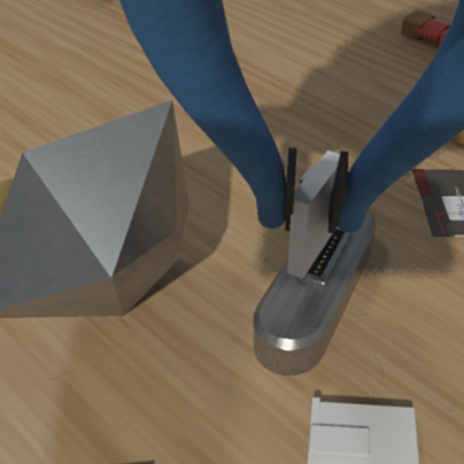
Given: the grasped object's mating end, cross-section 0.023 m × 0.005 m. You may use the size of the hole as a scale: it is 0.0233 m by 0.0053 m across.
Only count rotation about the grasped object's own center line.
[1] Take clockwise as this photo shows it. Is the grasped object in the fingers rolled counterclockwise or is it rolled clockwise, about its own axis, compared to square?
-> clockwise
